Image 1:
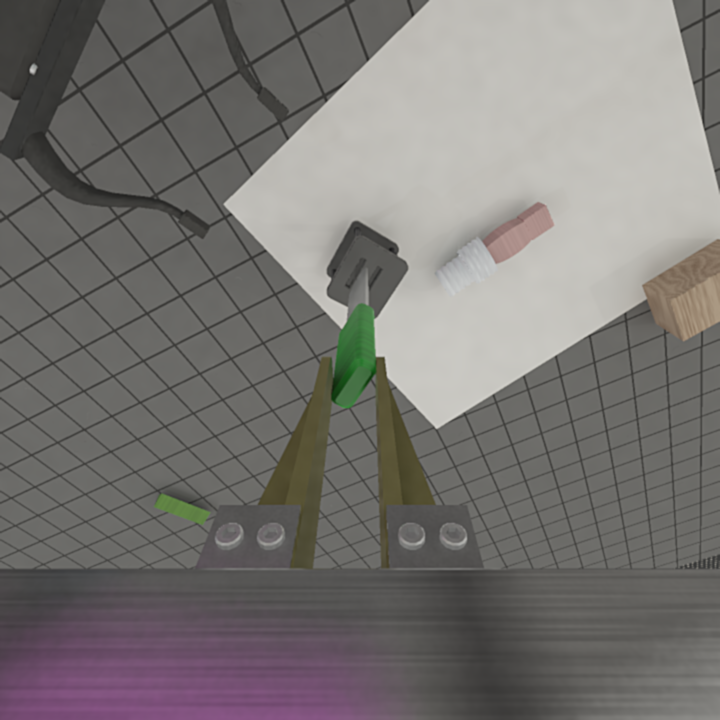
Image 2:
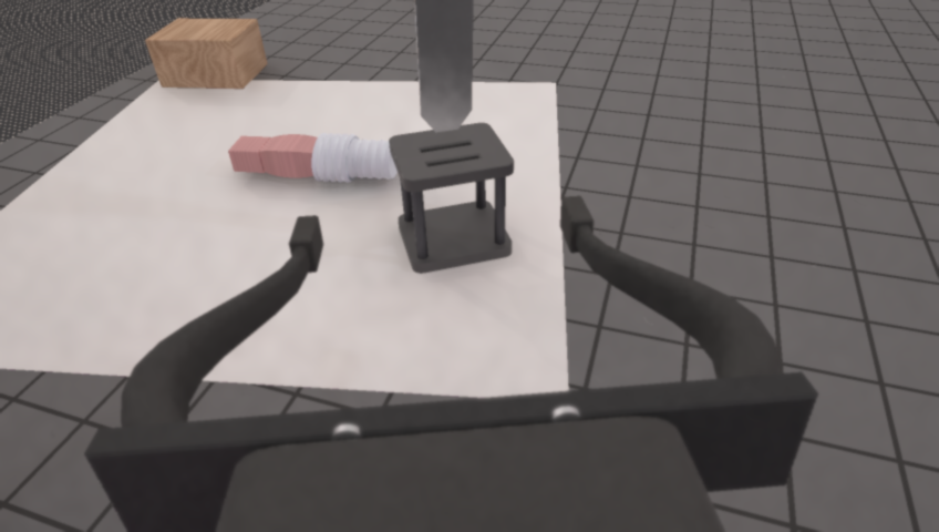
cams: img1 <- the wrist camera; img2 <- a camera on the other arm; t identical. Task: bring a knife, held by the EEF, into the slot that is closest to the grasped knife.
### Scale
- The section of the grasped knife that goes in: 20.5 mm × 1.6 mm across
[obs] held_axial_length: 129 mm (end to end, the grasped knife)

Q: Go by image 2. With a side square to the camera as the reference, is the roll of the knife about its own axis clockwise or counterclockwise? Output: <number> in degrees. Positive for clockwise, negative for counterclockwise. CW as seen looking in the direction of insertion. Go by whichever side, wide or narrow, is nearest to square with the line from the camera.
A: -13

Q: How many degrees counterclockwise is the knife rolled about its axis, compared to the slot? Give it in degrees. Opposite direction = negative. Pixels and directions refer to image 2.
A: 0

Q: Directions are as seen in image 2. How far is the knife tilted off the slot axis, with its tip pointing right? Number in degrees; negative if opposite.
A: -2

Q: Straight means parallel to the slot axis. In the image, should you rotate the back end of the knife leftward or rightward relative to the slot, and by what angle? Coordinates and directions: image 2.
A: Leftward, 2°

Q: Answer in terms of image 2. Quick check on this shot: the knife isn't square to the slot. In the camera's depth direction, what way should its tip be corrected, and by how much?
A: Toward the camera, 5°

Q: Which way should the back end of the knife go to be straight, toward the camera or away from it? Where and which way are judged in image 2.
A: Away from the camera, by 5°.

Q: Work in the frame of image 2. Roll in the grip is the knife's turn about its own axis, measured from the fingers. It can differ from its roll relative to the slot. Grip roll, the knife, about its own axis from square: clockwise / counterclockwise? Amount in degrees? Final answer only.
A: clockwise, 31°

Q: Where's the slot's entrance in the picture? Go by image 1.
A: (355, 273)

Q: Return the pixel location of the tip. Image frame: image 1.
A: (358, 277)

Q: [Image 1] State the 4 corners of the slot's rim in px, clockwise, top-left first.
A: (361, 257), (365, 260), (349, 288), (345, 286)

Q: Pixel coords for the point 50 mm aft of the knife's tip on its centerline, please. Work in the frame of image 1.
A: (357, 306)

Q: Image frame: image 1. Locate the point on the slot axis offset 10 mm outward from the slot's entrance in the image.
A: (356, 278)

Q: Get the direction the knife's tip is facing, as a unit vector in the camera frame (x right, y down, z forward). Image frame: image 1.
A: [0.00, -0.51, 0.86]

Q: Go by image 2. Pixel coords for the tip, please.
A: (446, 130)

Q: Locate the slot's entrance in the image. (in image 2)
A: (453, 159)

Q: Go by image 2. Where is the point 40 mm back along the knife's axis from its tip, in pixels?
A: (444, 32)

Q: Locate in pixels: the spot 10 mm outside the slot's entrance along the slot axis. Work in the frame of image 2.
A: (452, 138)

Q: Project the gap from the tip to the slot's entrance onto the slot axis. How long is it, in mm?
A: 13.7 mm

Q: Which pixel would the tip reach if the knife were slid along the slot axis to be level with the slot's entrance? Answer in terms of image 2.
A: (448, 160)

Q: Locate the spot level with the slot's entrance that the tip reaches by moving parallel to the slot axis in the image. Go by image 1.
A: (357, 270)
